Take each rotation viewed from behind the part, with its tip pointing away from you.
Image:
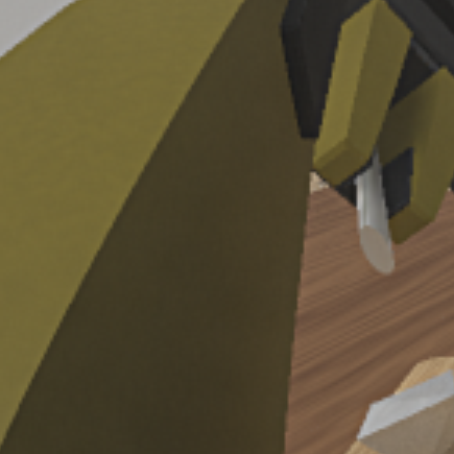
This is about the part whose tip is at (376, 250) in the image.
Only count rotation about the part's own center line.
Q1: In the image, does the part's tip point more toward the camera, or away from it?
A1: Toward
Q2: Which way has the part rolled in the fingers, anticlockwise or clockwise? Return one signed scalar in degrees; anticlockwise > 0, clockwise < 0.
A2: 19
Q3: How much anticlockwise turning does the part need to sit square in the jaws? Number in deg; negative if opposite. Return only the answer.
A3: -19
